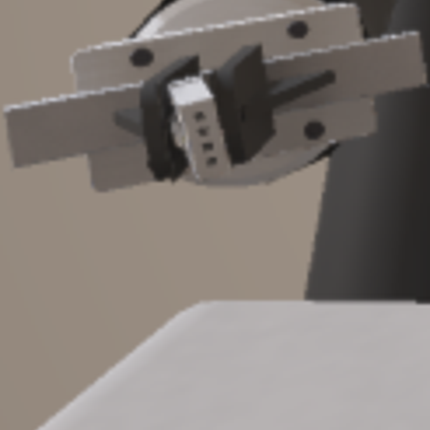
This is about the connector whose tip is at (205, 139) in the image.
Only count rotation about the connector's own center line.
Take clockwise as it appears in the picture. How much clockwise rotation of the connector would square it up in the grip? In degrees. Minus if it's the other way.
4
